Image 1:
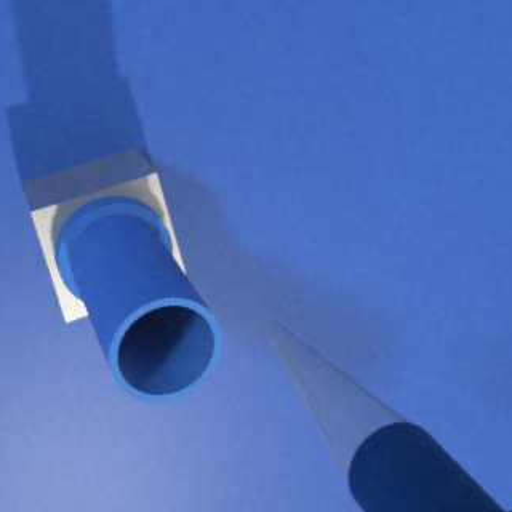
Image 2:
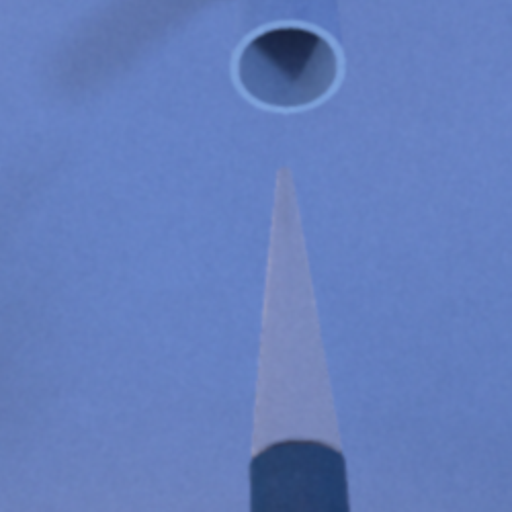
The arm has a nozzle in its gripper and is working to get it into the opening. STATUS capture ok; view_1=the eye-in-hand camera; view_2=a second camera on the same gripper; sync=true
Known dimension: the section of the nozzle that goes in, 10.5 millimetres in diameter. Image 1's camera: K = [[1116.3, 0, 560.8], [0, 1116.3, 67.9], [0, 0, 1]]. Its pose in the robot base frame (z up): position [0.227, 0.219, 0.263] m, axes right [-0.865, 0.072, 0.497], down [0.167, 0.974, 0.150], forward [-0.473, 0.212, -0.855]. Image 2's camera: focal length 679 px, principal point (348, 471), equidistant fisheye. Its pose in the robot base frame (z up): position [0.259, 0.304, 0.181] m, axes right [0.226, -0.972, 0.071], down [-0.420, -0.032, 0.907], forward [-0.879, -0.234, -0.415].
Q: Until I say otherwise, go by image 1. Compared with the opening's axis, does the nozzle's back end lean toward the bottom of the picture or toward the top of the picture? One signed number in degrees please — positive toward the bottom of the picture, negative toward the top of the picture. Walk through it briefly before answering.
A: Tip at (272, 327)
50 mm back along its center line: (393, 467)
If it were straight, that would be at (388, 474)
The difference has a component of 5.4 px toward the top of the picture
At about 7.82 px/mm, that's 5.4 / 7.82 = 0.7 mm
Its back end leans asin(0.7 / 50) = 1° that way, so its tip points toward the bottom of the picture
Answer: -1
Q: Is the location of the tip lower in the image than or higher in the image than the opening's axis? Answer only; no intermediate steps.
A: Higher
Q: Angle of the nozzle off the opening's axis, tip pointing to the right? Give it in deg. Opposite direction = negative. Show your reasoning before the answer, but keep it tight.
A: Tip at (272, 327)
50 mm back along its center line: (393, 467)
If it were straight, that would be at (388, 474)
The difference has a component of 4.7 px to the right
At about 8.29 px/mm, that's 4.7 / 8.29 = 0.6 mm
Its back end leans asin(0.6 / 50) = 1° that way, so its tip points to the left
Answer: -1
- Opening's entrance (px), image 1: (166, 350)
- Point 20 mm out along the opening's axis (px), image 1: (194, 402)
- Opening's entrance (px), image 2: (287, 68)
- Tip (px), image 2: (284, 171)
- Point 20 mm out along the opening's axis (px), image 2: (289, 148)
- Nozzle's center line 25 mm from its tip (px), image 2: (289, 294)
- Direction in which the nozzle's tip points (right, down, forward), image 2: [-0.08, -0.91, 0.40]
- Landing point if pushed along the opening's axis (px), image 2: (284, 145)
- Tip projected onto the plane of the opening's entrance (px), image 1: (260, 312)
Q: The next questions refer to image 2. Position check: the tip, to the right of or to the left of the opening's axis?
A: Left
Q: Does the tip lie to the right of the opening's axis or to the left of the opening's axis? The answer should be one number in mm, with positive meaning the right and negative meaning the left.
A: -0.7
